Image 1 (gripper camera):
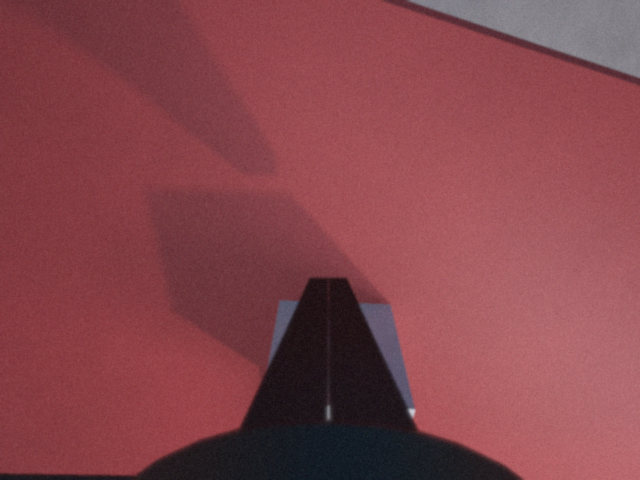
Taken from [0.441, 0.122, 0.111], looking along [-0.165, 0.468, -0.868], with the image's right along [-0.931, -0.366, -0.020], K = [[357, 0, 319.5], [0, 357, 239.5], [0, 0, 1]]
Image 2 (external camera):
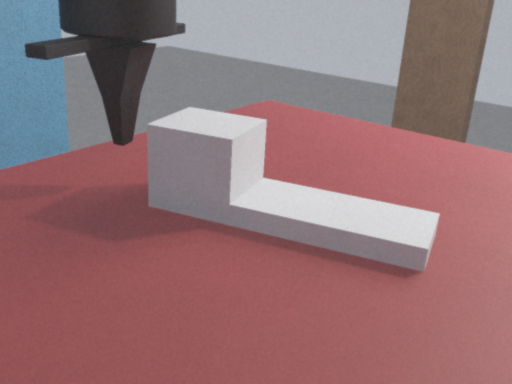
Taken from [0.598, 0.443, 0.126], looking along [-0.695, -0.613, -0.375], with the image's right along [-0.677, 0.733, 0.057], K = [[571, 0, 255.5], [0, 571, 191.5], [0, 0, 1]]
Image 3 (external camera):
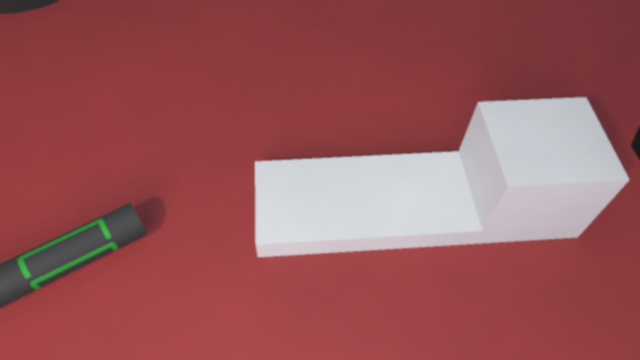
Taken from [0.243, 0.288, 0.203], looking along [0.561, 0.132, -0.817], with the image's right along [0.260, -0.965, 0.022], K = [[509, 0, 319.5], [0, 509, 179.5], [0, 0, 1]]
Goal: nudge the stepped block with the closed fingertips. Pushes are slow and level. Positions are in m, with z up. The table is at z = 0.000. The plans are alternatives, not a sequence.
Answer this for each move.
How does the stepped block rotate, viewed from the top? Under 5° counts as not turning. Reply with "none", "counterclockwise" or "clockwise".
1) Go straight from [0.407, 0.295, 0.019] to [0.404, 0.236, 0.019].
clockwise
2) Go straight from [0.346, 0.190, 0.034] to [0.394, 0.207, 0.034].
counterclockwise
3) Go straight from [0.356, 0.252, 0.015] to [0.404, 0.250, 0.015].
none
